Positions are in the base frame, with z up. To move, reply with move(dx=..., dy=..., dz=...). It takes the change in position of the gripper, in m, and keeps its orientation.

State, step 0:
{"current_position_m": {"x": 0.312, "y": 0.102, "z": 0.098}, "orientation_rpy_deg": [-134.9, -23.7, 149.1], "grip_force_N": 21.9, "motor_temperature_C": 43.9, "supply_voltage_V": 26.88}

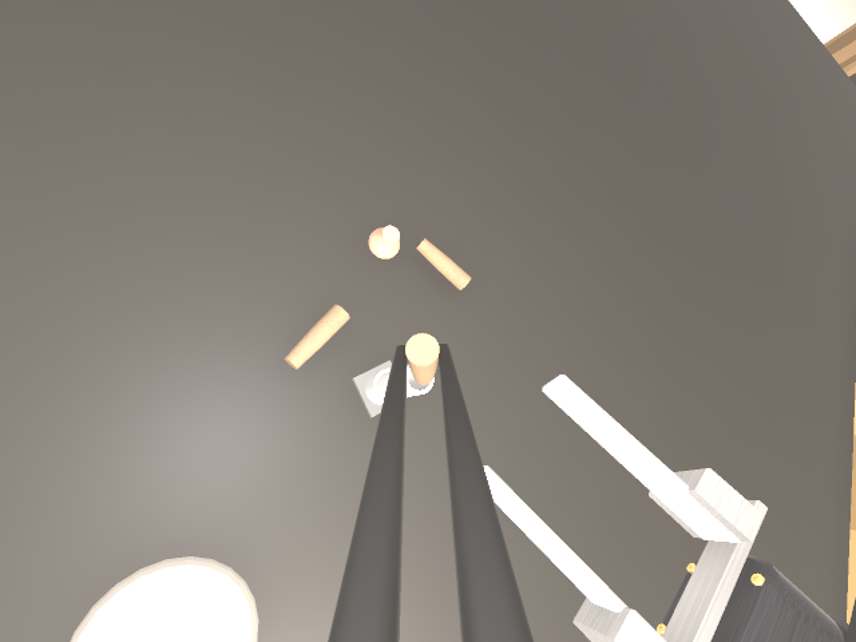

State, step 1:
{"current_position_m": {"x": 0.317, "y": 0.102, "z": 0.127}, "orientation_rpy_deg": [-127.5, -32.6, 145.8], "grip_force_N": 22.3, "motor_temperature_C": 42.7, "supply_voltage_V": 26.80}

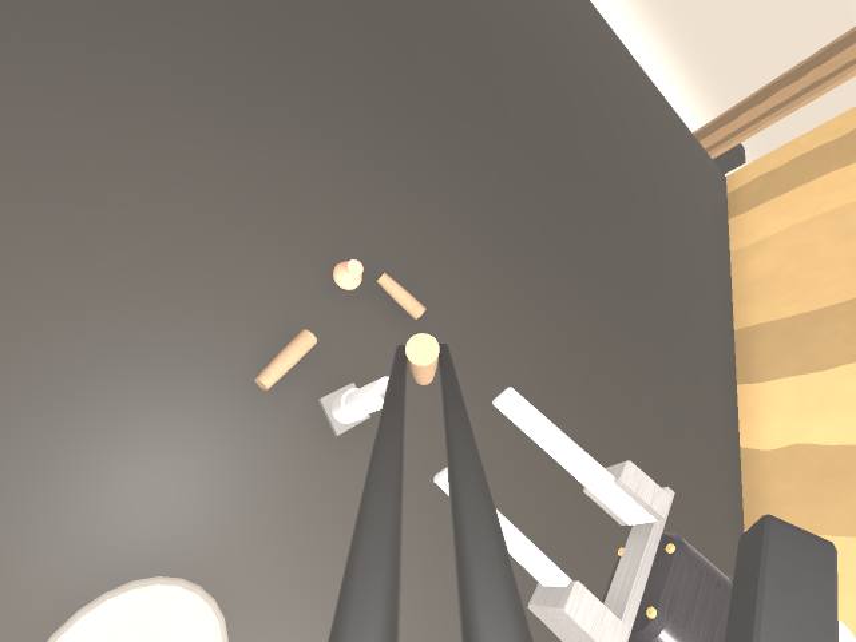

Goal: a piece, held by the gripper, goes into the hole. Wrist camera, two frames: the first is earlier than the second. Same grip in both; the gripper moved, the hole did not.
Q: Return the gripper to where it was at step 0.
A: move(dx=-0.005, dy=0.000, dz=-0.029)

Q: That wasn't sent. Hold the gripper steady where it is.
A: move(dx=0.000, dy=0.000, dz=0.000)
